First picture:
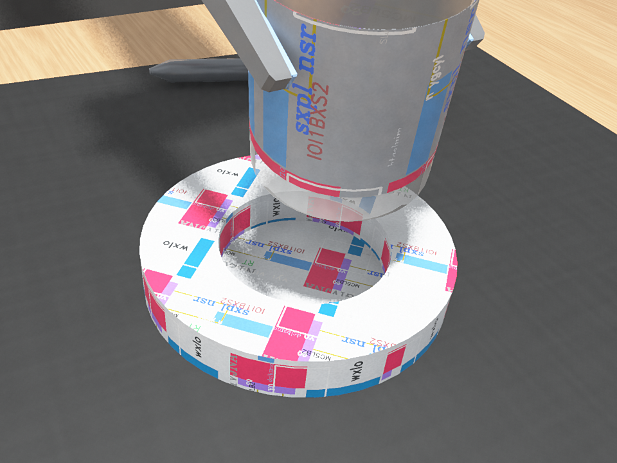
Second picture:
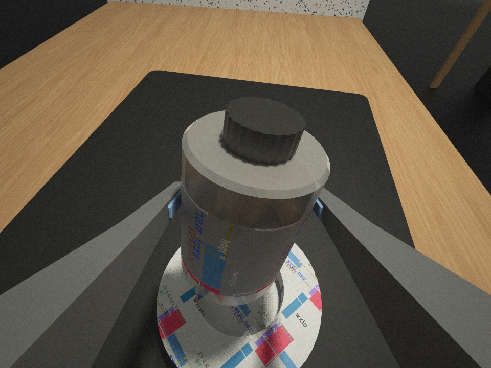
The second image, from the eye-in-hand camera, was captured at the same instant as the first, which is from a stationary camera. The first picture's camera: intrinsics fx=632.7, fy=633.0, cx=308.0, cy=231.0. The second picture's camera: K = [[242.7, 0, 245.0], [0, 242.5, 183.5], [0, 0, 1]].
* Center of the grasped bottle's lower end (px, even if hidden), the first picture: (339, 157)
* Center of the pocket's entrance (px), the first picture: (305, 241)
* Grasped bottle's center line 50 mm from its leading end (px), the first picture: (357, 24)
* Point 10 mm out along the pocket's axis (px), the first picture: (307, 220)
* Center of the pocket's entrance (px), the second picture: (240, 285)
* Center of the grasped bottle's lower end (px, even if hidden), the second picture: (230, 257)
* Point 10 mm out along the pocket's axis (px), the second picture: (240, 280)
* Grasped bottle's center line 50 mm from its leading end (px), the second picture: (244, 202)
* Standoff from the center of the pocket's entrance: 37.4 mm
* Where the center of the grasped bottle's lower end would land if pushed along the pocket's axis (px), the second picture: (230, 278)
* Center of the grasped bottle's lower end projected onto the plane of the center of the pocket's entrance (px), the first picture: (328, 242)

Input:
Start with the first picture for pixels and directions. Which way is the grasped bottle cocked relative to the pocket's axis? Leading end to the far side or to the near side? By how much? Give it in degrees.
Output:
Far side, 11°

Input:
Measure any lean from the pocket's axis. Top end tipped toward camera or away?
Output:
toward

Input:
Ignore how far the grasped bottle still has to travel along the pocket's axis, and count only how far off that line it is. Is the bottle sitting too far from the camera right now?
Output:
Yes

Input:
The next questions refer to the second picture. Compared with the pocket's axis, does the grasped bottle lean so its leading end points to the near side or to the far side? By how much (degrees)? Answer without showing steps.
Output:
Near side, 8°

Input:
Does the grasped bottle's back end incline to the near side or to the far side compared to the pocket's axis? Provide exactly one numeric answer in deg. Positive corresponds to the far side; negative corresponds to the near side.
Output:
8

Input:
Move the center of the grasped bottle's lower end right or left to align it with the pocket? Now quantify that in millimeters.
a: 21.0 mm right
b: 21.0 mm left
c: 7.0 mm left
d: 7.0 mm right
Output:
d
